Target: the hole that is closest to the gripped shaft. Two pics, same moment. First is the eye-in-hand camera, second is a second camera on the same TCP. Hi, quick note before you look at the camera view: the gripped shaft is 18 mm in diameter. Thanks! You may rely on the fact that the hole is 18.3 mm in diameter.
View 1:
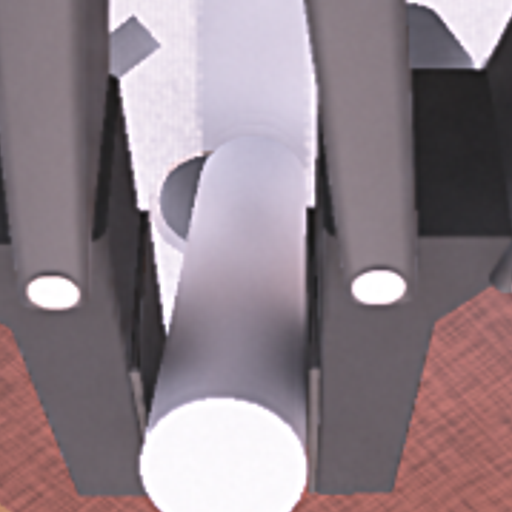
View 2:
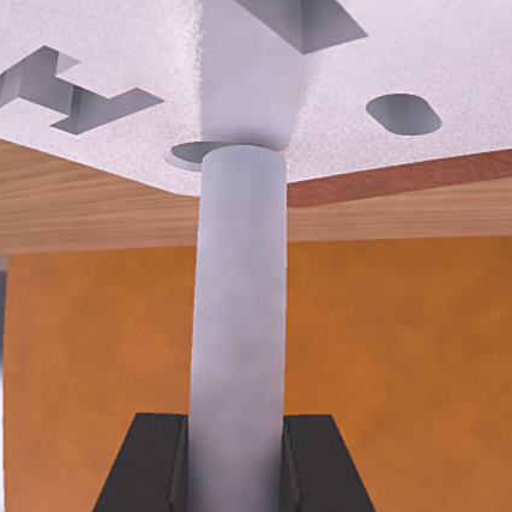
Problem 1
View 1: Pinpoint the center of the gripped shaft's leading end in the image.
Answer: [253, 186]

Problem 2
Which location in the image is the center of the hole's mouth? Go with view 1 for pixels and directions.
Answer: [211, 206]

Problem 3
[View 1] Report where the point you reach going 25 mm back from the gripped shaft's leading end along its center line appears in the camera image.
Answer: [247, 245]

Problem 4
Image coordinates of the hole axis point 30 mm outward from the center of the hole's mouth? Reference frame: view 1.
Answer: [201, 298]

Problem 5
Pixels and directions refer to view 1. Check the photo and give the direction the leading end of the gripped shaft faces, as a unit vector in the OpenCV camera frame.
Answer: [0.04, -0.49, 0.87]

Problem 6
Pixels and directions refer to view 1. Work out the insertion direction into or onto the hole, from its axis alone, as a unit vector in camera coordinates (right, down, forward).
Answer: [0.02, -0.58, 0.82]

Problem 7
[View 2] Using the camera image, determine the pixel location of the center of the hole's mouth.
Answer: [210, 158]

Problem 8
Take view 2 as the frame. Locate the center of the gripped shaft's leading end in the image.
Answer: [244, 164]

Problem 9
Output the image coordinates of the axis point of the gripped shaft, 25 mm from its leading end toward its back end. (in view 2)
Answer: [240, 278]

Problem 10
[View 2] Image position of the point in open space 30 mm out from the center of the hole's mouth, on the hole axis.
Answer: [206, 291]

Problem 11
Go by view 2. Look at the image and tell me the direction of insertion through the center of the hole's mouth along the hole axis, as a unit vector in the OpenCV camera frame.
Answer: [0.02, -0.99, 0.13]

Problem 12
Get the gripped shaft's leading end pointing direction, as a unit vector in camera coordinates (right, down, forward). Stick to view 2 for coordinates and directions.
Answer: [0.04, -0.97, 0.24]

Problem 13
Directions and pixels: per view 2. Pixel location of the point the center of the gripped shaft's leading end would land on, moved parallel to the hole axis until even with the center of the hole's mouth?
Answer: [244, 150]

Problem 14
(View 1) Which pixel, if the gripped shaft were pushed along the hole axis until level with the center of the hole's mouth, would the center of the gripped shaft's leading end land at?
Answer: [253, 178]

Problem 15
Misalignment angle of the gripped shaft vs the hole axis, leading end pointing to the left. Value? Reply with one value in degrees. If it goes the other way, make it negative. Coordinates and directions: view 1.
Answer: -1.4

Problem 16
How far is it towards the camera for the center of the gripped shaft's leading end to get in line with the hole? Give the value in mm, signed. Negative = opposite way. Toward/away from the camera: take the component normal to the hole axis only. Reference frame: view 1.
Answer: -6.1

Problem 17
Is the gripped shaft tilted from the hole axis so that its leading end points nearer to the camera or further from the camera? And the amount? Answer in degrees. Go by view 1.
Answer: 6.1 degrees further

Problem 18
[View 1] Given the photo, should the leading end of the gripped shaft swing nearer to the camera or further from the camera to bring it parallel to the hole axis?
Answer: Nearer
